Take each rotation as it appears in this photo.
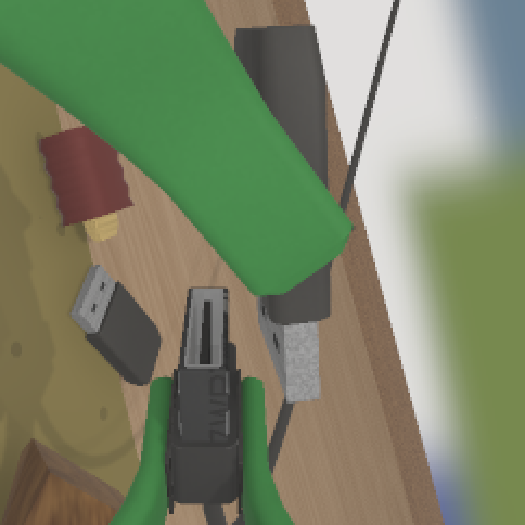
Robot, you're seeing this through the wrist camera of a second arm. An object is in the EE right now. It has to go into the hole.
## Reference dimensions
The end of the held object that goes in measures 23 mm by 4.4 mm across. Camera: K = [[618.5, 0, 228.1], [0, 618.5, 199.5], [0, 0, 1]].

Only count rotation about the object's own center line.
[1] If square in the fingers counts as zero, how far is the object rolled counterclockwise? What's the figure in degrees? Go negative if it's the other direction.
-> +2
